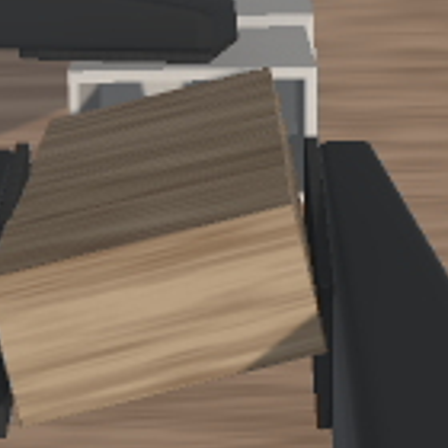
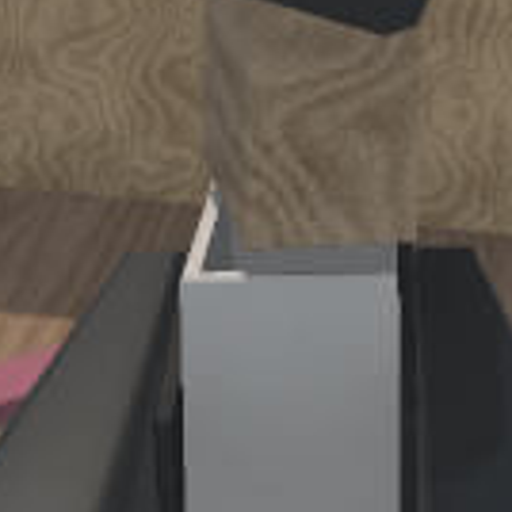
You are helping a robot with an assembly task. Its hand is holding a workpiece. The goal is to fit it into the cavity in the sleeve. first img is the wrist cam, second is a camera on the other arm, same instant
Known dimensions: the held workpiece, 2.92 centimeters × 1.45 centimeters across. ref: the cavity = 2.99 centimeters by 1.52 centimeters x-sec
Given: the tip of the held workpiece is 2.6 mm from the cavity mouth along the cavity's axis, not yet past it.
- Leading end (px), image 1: [173, 146]
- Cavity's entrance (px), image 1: [192, 138]
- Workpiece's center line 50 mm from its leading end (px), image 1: [158, 296]
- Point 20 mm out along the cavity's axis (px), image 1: [188, 179]
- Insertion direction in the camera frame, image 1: [-0.03, -0.05, 1.00]
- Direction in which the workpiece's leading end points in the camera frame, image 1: [-0.05, -0.08, 1.00]
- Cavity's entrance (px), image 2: [298, 215]
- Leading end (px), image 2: [300, 195]
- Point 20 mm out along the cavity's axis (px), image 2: [295, 3]
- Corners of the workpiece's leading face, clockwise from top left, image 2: [202, 155], [347, 150], [415, 242], [244, 250]
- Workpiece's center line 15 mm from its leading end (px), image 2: [304, 34]
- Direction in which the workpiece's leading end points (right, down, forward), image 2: [-0.03, 0.99, 0.12]
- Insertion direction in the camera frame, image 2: [0.00, 0.99, 0.13]
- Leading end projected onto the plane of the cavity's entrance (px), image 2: [301, 223]
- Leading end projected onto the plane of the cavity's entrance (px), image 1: [174, 141]

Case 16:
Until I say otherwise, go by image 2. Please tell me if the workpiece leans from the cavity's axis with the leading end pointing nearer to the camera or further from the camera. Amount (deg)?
Nearer, 1°

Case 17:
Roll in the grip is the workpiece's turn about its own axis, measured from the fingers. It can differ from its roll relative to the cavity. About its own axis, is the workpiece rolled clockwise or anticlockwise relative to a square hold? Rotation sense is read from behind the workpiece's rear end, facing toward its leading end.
Anticlockwise

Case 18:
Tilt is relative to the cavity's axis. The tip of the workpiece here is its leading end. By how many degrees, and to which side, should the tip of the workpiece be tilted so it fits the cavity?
2° to the right

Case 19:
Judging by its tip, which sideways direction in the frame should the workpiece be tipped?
Right

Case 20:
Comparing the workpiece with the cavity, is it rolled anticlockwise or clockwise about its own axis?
Anticlockwise

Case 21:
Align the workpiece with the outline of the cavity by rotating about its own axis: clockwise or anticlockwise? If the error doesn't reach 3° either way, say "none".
Clockwise

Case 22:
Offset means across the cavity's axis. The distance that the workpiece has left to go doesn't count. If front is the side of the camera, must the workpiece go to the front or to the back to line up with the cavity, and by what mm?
To the back, 2.5 mm.
